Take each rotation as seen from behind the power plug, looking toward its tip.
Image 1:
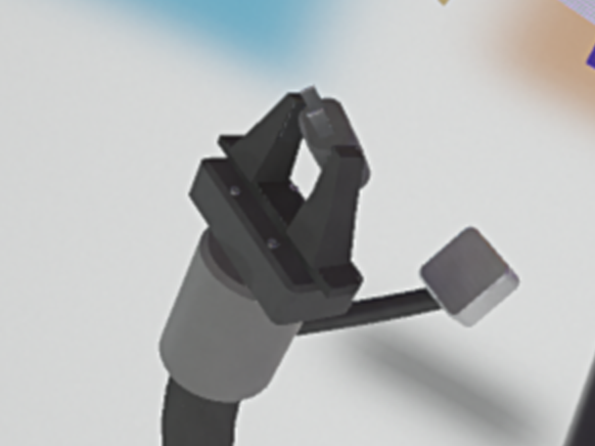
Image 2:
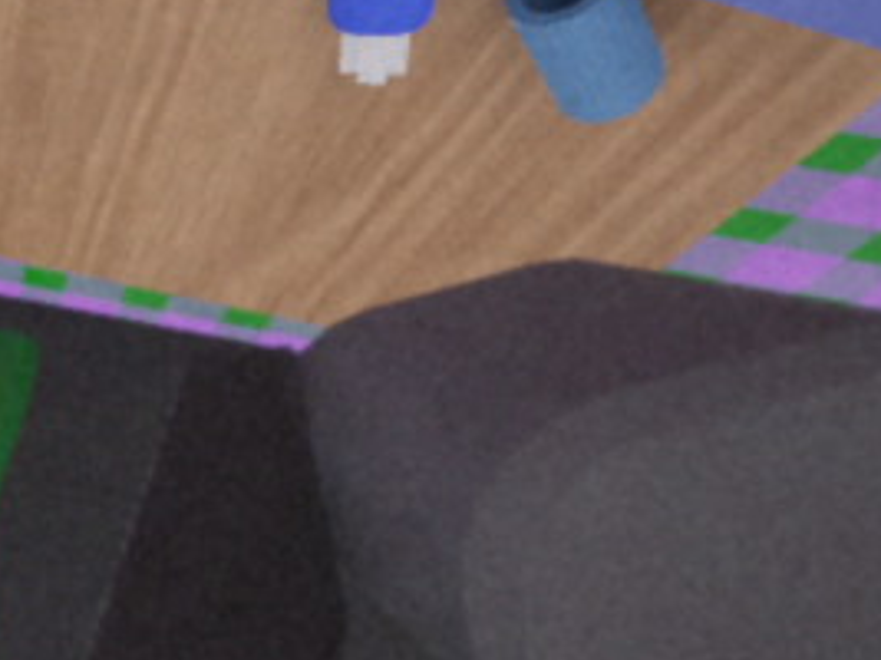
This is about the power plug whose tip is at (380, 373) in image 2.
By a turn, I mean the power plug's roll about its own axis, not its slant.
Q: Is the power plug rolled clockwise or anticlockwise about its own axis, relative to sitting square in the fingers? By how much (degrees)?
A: Anticlockwise, 16 deg
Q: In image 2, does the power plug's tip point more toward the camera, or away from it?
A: Away
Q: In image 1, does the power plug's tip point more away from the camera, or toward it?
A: Toward
